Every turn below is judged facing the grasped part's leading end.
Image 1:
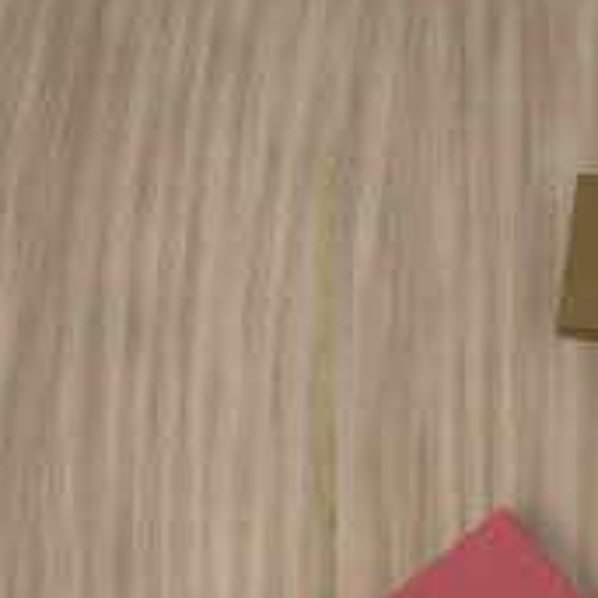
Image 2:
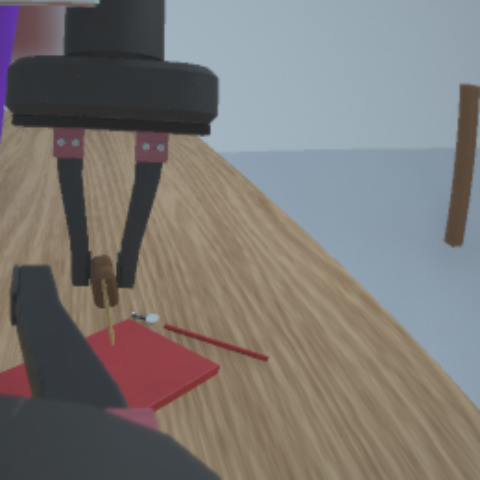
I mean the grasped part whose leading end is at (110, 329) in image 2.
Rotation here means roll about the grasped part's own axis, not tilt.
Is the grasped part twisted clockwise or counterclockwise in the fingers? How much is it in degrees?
13 degrees counterclockwise
